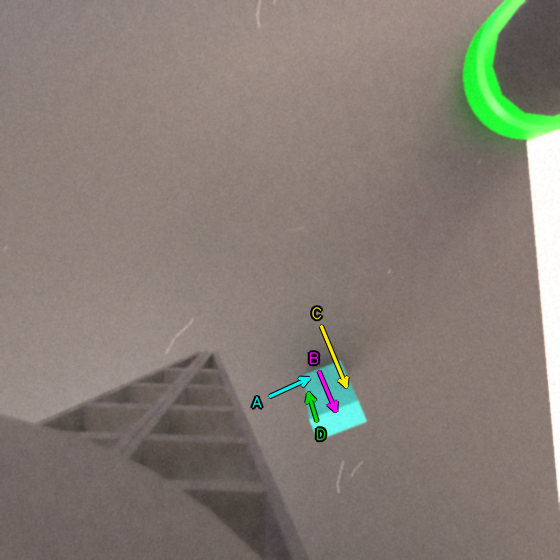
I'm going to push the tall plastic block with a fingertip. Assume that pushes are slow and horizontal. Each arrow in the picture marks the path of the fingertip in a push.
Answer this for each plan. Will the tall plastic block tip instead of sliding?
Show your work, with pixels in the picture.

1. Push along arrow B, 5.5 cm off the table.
Center of mass: (330, 395)
Path: (319, 371) to (335, 410)
The push is 5.5 cm up, and the edge of the base is 0.7 cm past the center of mass.
Tipping takes table friction over about 0.1, and most tables have more.
Answer: Yes
